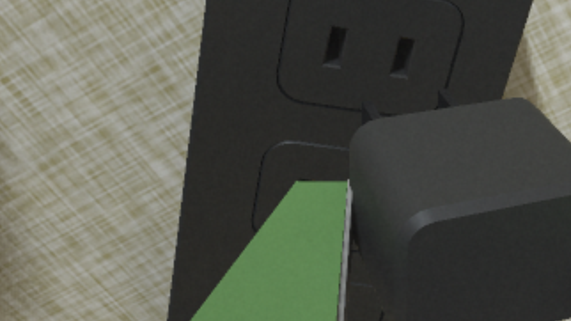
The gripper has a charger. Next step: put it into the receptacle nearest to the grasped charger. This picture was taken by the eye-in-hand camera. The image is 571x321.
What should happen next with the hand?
Tilt the charger's rear end 13° left, pivoting on its tip. Roll it 12° clockwise, as seen from its rear end. Shift the charger 4.3 mm left and 0.8 mm to the near side. Then slide it straight in.
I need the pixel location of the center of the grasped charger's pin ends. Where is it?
(404, 111)
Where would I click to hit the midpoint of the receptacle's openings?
(369, 52)
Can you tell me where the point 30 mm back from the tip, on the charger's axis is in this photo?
(478, 224)
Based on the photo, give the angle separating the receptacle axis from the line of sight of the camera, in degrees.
28°
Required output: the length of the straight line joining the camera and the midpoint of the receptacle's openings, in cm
14.1 cm
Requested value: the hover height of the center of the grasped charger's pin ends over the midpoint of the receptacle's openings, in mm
20.5 mm
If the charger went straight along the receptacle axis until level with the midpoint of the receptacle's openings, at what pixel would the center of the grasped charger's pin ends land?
(393, 52)
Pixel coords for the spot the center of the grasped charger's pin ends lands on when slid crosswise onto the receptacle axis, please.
(377, 111)
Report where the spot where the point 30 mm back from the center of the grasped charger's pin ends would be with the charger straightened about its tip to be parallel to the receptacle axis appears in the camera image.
(427, 237)
